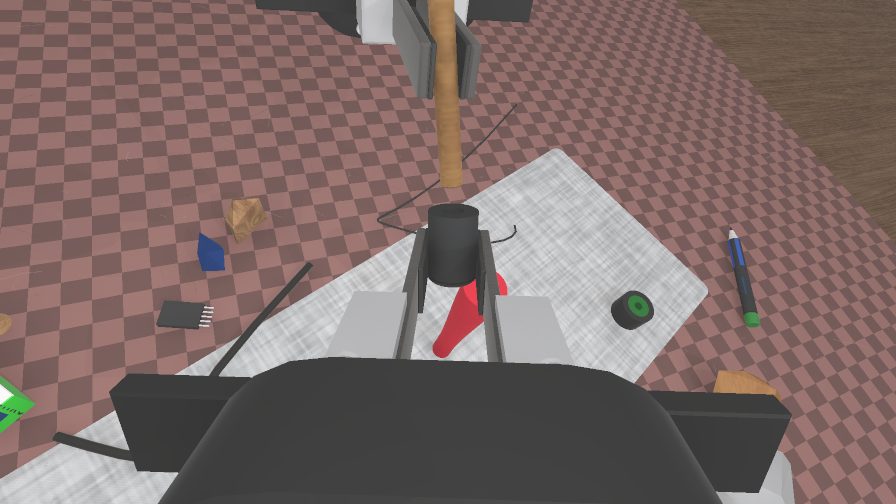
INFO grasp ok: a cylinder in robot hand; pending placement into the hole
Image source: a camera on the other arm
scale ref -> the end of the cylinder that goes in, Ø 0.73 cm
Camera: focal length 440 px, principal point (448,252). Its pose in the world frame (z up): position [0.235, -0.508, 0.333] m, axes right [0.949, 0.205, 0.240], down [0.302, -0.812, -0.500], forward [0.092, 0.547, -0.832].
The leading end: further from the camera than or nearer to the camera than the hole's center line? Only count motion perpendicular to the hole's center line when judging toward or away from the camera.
nearer
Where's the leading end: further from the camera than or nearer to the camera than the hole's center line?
nearer
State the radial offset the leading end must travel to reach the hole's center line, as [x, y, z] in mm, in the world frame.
[0.7, 2.6, -1.5]
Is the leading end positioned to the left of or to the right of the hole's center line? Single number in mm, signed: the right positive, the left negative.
-0.8
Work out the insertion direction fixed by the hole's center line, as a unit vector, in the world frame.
[0.30, -0.54, -0.79]
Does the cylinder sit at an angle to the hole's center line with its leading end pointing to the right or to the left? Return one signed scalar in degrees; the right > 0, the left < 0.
5
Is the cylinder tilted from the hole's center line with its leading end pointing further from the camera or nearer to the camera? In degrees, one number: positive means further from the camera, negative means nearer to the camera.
4
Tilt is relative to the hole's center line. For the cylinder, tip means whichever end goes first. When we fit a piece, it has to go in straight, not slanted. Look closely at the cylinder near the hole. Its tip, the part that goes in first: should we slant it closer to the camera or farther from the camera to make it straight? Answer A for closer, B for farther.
A
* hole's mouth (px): (453,210)
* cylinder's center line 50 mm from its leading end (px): (441,11)
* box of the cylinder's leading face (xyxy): [442, 182, 460, 188]
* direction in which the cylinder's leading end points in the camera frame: [0.06, 0.89, 0.45]
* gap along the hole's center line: 9.4 mm
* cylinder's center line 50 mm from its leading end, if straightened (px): (455,12)
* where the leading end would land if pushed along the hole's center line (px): (451,213)
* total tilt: 6 deg
